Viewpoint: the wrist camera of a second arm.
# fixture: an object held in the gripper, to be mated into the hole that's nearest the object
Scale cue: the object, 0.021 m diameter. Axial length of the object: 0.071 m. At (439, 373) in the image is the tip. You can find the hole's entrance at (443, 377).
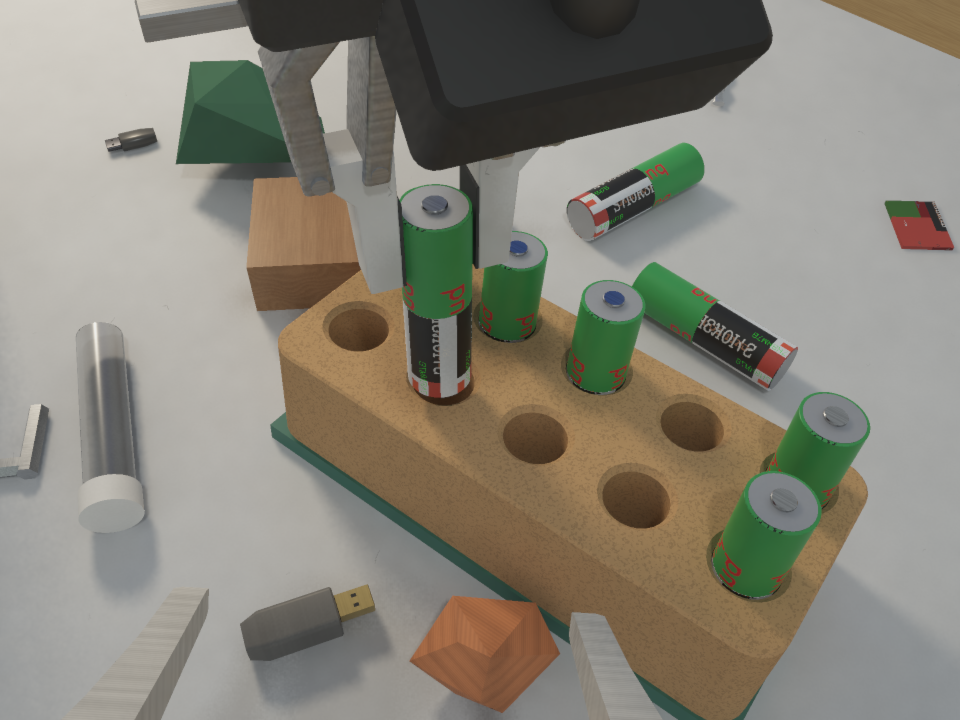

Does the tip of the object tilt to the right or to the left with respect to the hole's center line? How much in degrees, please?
right, 4°

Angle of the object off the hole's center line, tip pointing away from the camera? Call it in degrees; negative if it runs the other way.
1

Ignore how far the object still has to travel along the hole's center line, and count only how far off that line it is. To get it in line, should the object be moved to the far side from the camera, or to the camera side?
To the far side from the camera, 5.3 mm.

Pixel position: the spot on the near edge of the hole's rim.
(442, 401)

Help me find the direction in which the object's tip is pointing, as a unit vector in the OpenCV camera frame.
[-0.01, 0.66, 0.75]

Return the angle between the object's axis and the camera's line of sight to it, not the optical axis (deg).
41°

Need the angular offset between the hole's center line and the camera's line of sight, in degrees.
42°

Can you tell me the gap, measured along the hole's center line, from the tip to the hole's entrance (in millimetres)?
7.6 mm

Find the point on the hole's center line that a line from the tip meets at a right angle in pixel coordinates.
(444, 362)

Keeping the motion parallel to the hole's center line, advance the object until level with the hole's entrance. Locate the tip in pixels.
(438, 388)

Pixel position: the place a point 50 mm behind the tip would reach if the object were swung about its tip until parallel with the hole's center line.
(447, 258)
